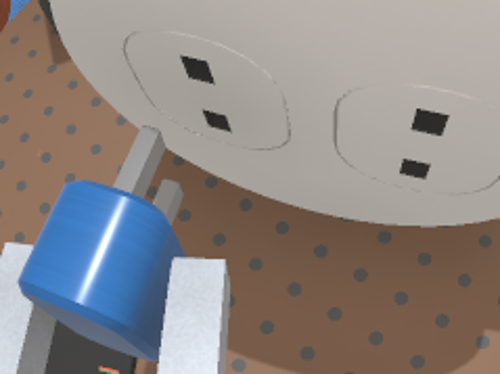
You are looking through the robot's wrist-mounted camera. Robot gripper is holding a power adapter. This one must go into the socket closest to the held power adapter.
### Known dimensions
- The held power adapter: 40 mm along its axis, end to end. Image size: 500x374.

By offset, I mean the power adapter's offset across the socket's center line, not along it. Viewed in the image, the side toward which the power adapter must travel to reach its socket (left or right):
Right

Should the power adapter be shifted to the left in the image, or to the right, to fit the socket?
It should be shifted to the right.

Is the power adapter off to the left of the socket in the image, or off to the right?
It's off to the left.

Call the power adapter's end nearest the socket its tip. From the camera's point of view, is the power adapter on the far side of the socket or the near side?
The far side

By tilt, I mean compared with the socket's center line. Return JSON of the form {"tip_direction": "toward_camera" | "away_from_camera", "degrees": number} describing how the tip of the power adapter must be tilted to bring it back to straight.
{"tip_direction": "toward_camera", "degrees": 8}
